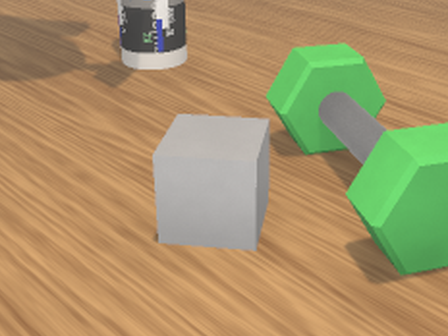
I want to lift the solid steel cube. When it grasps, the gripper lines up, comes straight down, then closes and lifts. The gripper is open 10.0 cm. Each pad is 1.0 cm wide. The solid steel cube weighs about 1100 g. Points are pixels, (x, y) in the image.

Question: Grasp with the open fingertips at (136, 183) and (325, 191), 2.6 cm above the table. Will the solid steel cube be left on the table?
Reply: No
